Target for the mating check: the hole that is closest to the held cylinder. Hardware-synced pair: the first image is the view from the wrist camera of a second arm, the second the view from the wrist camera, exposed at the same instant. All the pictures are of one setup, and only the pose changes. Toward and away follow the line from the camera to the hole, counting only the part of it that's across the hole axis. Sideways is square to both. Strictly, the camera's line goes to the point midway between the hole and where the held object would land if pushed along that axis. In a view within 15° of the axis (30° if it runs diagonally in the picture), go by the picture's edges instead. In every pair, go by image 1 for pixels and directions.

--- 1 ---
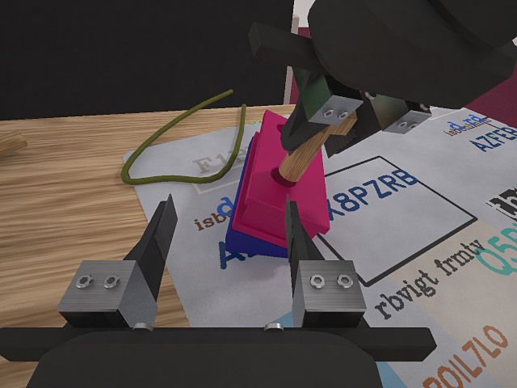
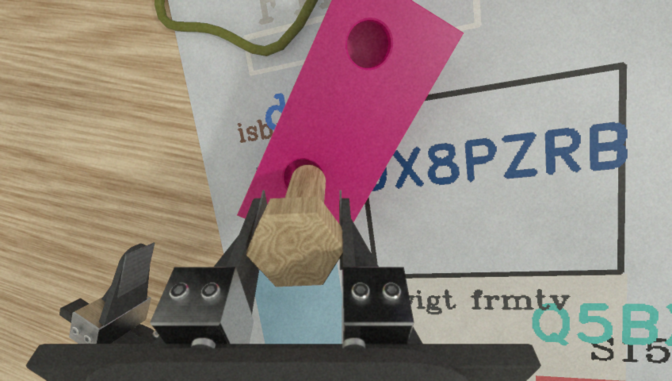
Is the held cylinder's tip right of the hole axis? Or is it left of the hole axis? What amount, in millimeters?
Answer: right, 2 mm
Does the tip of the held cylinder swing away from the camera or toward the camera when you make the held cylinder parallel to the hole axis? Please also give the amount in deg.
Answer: toward, 4°
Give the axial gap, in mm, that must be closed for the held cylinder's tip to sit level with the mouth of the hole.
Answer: 3 mm

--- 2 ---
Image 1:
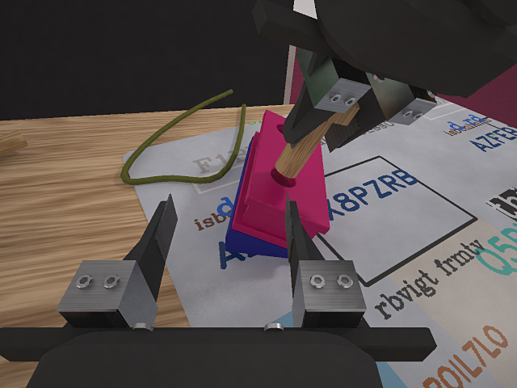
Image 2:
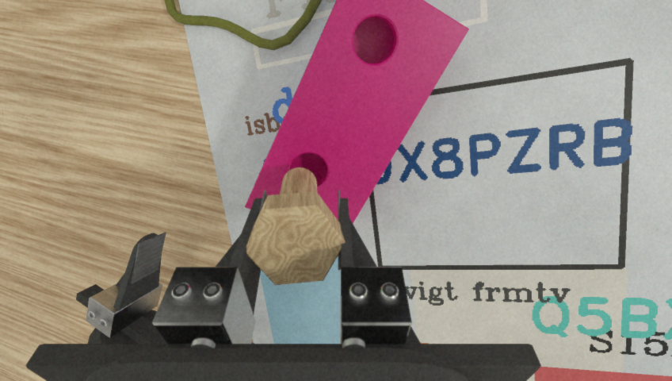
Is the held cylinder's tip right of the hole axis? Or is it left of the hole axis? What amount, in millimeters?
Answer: left, 1 mm
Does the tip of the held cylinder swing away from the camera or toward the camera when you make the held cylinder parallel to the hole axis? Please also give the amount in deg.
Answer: away, 3°
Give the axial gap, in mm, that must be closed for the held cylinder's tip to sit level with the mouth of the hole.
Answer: 8 mm
